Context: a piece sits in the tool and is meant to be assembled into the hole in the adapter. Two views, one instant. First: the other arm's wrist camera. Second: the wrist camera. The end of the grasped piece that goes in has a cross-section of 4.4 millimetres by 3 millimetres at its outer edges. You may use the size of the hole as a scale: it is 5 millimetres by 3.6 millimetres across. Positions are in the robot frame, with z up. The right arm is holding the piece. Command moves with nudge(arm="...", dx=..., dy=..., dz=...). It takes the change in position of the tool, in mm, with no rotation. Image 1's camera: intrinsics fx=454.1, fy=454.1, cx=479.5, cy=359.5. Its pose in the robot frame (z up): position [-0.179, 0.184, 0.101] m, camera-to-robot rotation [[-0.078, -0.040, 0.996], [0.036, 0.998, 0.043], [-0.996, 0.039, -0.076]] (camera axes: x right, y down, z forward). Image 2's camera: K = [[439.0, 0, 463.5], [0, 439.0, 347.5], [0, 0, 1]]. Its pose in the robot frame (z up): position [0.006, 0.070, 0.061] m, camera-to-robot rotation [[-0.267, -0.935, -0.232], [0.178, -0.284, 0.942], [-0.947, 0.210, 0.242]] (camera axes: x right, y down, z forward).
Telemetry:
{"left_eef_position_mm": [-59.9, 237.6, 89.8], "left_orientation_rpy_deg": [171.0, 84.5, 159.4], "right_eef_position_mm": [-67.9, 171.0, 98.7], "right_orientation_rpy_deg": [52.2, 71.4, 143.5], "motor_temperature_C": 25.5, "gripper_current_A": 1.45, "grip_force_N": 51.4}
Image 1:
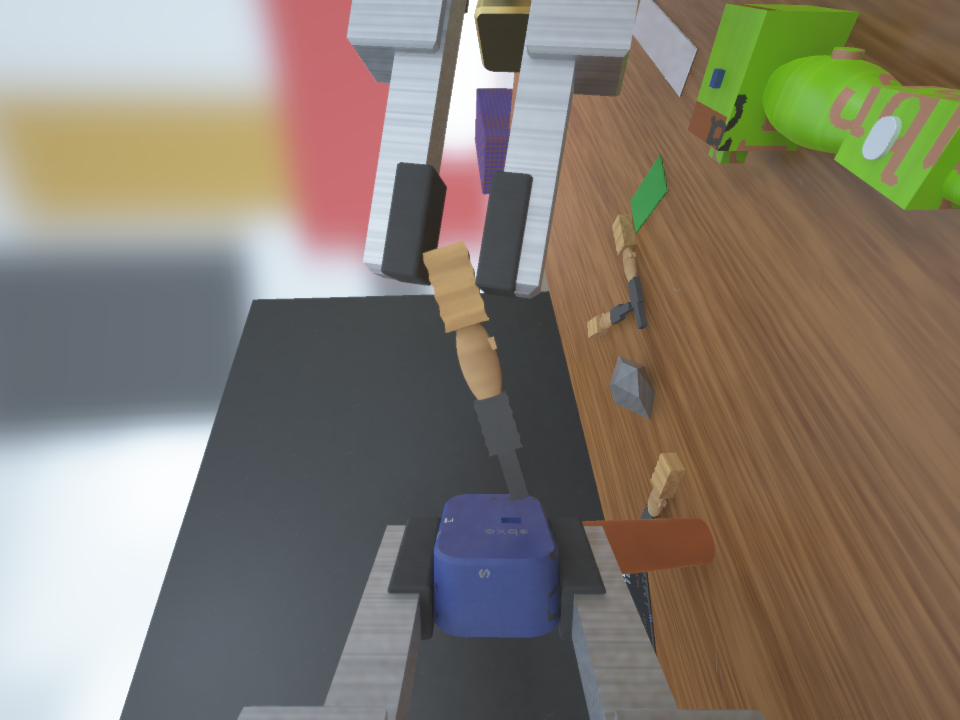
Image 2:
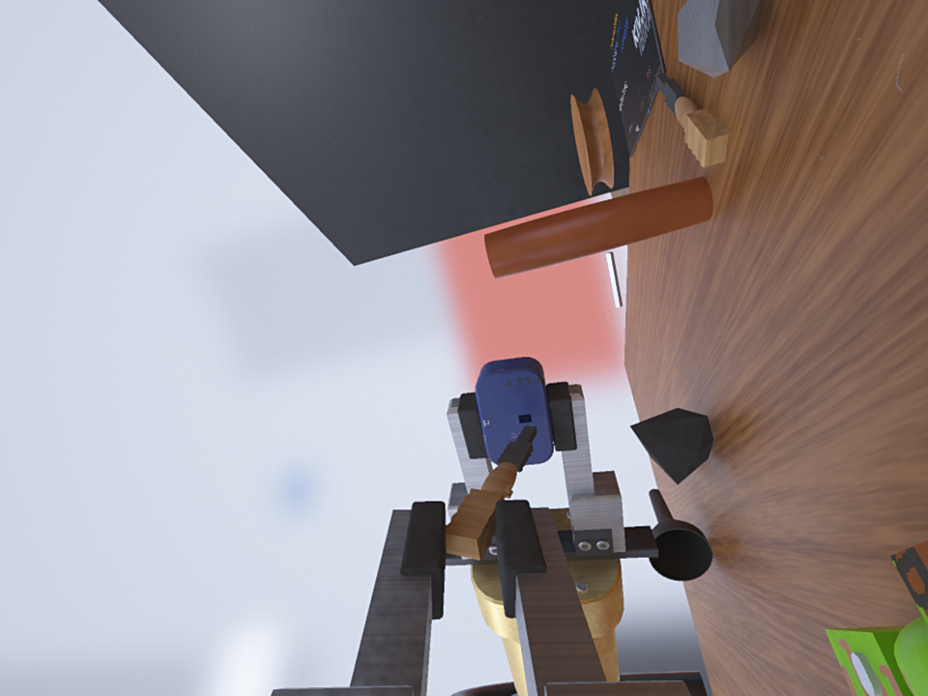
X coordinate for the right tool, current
-67.9 mm

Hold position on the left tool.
nudge(arm="left", dx=0.0, dy=0.0, dz=0.0)

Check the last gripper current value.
1.45 A

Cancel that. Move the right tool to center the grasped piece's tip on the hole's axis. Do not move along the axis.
nudge(arm="right", dx=1.8, dy=-0.1, dz=2.0)
